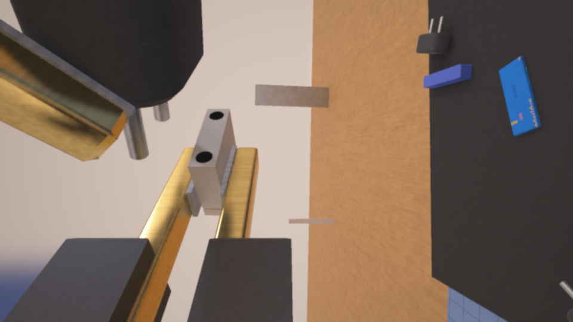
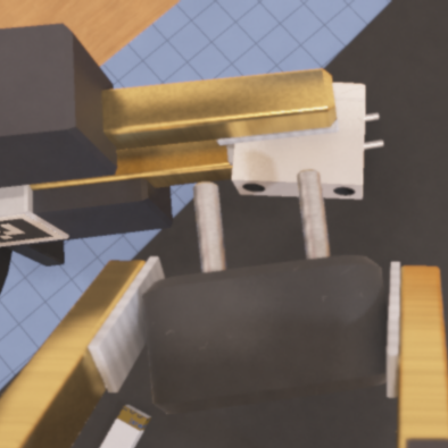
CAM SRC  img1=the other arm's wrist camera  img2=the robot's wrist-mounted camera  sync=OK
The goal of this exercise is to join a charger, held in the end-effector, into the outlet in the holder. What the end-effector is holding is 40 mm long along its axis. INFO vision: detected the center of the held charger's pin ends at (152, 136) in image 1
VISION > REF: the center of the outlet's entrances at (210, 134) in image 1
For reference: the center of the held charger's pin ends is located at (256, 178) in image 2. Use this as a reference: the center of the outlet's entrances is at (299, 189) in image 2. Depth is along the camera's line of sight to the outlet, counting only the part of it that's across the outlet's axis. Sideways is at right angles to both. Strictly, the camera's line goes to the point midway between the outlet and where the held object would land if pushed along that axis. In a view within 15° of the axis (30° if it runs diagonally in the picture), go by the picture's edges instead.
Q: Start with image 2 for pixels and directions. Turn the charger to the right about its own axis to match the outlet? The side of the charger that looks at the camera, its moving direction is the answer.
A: Yes

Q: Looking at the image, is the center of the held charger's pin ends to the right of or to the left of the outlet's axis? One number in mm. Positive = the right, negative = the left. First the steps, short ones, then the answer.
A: Tip at (256, 178), outlet at (299, 189)
Gap along the axis ≈ 4.4 mm
Pushed straight in, it lands at (258, 156)
Its miss has a component of 43.0 px to the left
Scale that way ≈ 5.17 px/mm
Offset = 43.0 / 5.17 = 8.3 mm
Answer: -8.3

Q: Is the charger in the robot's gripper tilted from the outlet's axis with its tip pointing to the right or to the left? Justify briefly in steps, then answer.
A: Tip at (256, 178)
30 mm back along its center line: (275, 339)
If it were straight, that would be at (244, 339)
The difference has a component of 31.1 px to the right
At about 5.84 px/mm, that's 31.1 / 5.84 = 5.3 mm
Its tail end leans asin(5.3 / 30) = 10° that way, so its tip points to the left
Answer: Left

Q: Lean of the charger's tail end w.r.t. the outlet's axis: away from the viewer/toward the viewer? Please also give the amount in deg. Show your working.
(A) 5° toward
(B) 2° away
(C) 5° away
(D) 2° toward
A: If it were straight, the charger would be seen about 66° from end-on
It's seen about 71° from end-on
Its tail end leans 71 - 66 = 5° away from the viewer, so its tip points toward the viewer
Answer: C

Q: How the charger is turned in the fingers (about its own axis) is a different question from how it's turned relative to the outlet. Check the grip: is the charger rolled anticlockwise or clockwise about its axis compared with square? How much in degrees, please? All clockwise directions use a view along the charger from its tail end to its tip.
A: Clockwise, 1°

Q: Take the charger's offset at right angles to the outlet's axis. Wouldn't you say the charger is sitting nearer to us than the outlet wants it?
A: Yes

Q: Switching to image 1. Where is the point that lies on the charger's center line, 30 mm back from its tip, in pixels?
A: (131, 16)

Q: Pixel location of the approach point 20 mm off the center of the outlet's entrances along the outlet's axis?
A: (195, 73)

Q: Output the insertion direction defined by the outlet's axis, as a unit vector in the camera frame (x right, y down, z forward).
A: [0.00, 0.70, 0.71]

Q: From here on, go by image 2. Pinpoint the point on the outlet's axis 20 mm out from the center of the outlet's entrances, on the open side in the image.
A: (293, 280)

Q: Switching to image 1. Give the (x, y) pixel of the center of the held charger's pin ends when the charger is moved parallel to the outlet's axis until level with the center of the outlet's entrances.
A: (157, 147)

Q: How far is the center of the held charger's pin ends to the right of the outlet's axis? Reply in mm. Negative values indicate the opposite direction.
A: -15.3

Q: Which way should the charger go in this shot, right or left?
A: It should go right.
